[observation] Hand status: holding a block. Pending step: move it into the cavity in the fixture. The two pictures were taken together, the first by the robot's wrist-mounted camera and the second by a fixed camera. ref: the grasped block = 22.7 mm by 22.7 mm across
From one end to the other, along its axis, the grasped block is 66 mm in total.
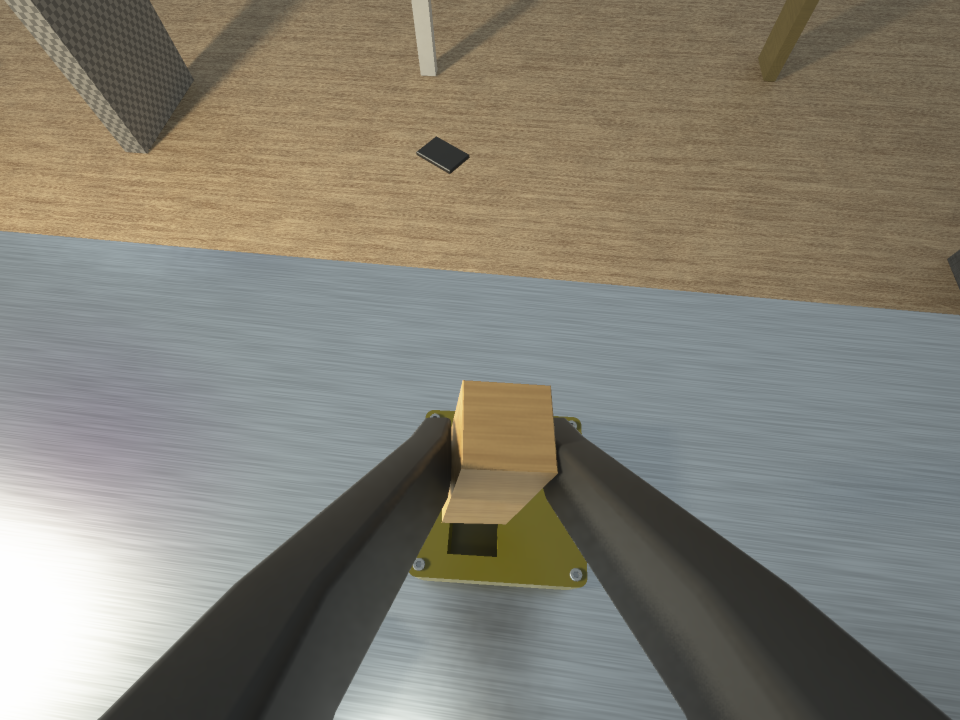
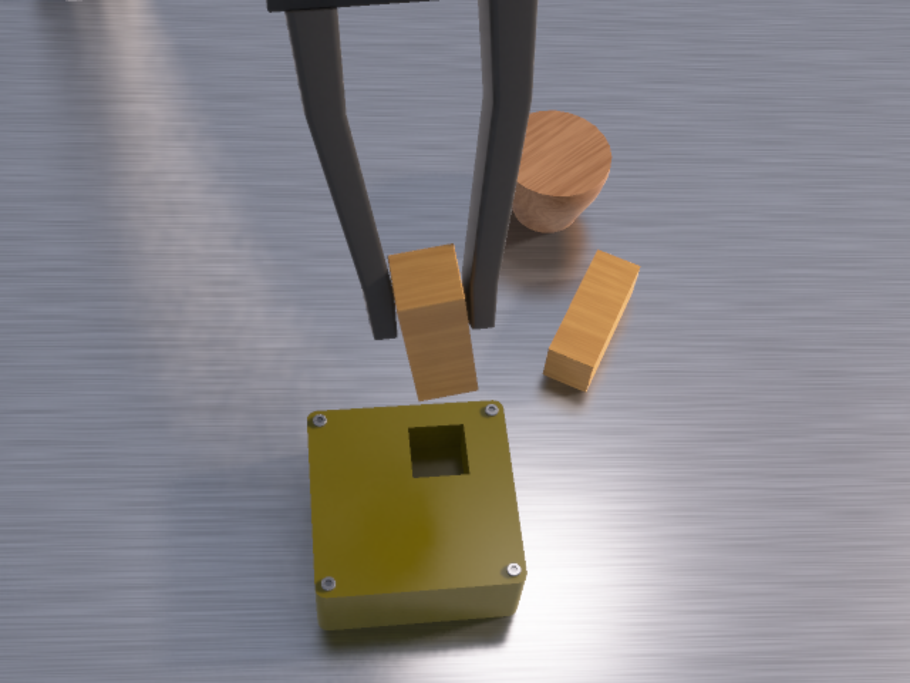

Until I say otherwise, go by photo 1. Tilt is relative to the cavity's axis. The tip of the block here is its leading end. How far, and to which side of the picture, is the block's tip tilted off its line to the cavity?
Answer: 9° to the left
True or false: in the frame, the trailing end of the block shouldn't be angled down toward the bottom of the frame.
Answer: False
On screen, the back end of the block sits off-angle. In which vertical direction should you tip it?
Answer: Down
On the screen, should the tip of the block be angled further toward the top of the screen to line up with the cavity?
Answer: Yes
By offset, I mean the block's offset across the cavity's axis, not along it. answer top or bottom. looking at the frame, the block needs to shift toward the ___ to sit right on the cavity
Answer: bottom
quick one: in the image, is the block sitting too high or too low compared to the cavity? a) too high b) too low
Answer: a
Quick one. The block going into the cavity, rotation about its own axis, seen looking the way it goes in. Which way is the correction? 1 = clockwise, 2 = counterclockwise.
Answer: 1
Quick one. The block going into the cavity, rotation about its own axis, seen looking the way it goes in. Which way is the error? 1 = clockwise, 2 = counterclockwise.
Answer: 2
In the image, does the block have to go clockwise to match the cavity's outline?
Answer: Yes.
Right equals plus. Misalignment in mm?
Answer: 2.2 mm
